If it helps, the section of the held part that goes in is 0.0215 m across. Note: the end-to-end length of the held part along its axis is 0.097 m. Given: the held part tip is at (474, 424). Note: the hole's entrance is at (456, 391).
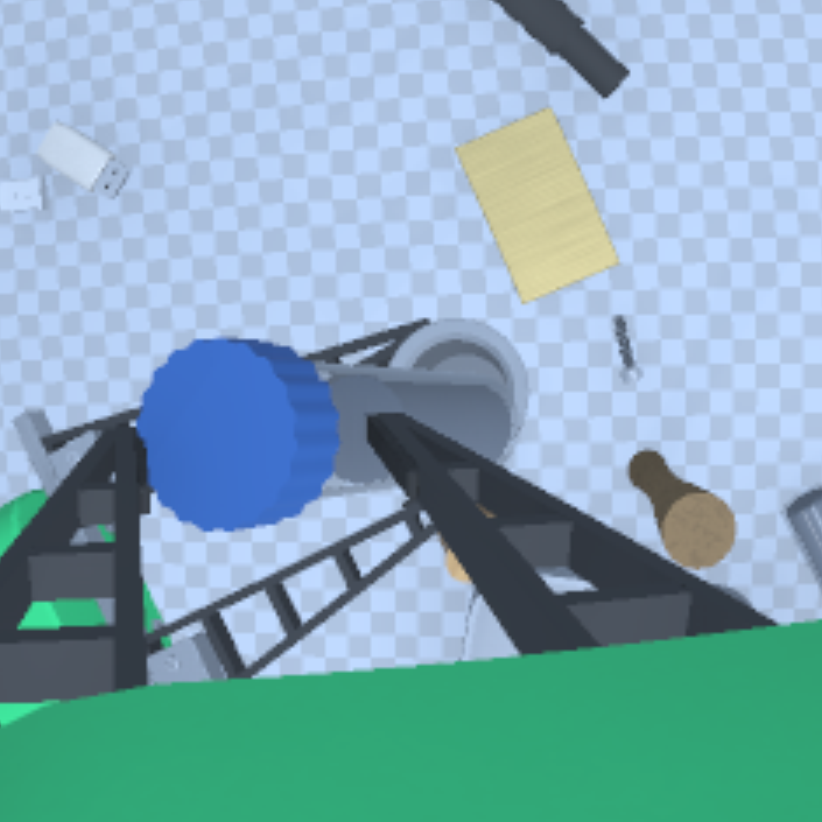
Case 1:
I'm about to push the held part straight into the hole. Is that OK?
No. Tilt the held part's rear end 19° right, pivoting on its leading end. Shift the held part 4.2 mm left and 7.4 mm up in the image. Then guide it straight in.

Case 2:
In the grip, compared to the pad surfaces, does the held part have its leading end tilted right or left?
right

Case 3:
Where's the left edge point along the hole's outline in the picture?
(404, 391)

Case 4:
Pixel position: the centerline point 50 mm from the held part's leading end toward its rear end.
(367, 428)

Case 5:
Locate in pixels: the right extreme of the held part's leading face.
(516, 424)

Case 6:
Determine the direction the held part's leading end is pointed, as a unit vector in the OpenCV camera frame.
[0.63, -0.03, 0.78]

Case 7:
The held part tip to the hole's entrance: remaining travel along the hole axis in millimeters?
Hard to tell from nearly end-on: roughly 3 to 29 mm. A side view would settle it.

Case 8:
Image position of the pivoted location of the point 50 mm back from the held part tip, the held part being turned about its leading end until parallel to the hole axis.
(462, 418)

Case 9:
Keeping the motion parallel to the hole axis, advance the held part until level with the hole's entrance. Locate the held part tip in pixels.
(475, 425)
